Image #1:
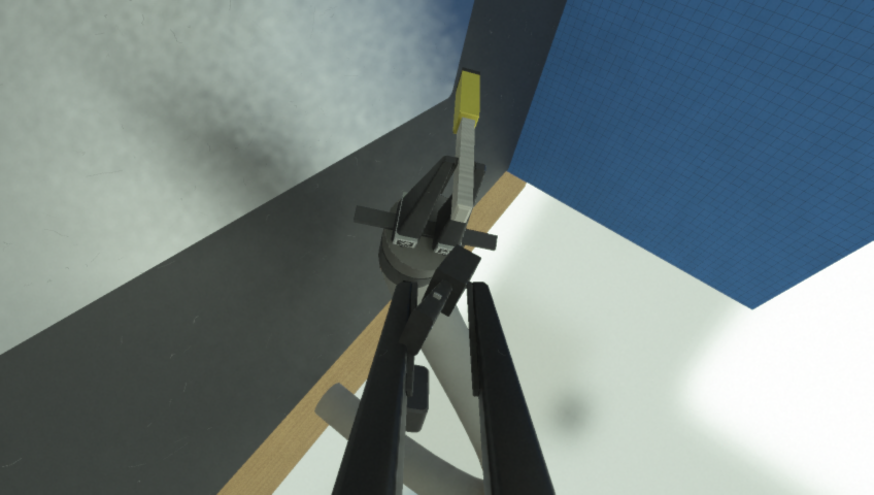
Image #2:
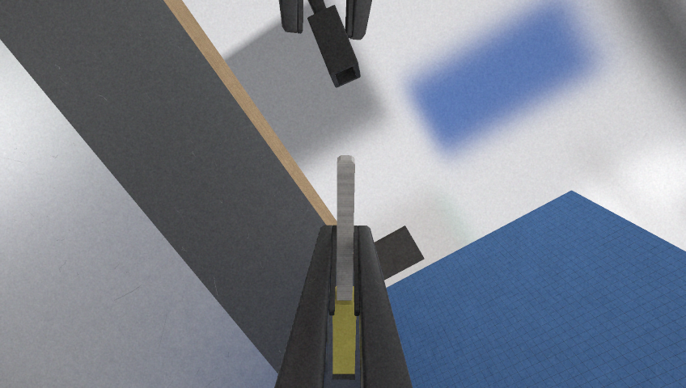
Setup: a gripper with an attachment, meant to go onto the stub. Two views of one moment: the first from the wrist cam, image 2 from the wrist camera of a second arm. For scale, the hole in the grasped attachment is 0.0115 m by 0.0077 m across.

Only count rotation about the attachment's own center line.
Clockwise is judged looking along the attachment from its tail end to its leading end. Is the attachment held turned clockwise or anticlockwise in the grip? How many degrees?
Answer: Clockwise, 23°

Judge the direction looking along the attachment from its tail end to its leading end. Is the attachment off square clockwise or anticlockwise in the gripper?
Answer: Clockwise

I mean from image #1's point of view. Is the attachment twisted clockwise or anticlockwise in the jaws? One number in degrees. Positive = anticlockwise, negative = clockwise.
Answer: -23

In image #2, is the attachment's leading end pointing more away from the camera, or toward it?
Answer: Toward

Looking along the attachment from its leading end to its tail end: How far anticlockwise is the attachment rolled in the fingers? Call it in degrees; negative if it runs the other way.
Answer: 23
